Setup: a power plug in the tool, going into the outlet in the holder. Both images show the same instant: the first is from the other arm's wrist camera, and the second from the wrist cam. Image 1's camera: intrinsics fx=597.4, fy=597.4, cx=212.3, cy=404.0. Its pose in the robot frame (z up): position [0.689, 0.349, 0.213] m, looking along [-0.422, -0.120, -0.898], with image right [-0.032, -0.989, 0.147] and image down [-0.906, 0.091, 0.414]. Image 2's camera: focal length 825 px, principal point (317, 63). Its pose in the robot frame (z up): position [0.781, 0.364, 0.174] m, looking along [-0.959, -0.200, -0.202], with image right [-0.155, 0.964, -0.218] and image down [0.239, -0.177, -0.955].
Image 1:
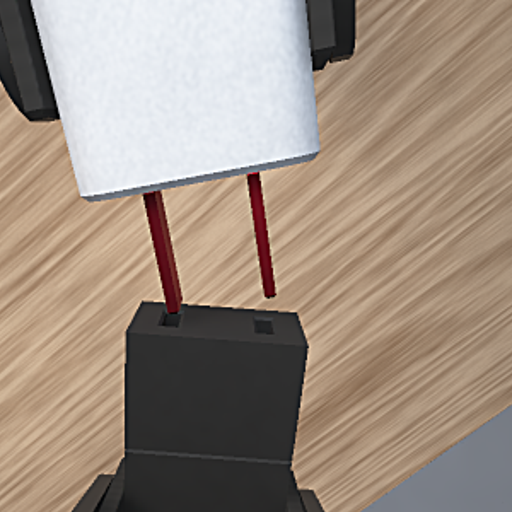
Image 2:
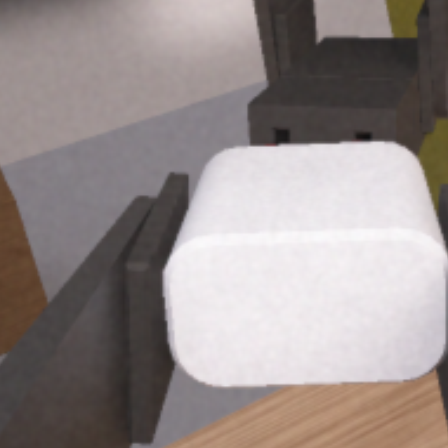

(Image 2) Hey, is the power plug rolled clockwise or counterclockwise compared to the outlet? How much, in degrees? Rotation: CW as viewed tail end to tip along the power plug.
Clockwise, 0.1°
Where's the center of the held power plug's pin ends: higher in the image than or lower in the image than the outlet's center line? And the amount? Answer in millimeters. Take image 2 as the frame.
0 mm
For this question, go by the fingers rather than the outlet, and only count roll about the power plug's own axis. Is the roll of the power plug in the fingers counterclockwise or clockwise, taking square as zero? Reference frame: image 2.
Counterclockwise
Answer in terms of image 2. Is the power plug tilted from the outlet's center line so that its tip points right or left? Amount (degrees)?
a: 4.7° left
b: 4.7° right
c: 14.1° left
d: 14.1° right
c
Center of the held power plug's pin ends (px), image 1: (222, 300)
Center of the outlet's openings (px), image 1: (218, 321)
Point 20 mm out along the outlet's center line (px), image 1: (230, 163)
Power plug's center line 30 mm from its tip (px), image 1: (178, 45)
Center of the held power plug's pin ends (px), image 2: (314, 161)
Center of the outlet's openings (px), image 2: (321, 154)
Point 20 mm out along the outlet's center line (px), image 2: (283, 207)
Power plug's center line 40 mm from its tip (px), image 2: (309, 305)
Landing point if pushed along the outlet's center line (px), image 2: (319, 154)
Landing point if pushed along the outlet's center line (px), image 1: (220, 321)
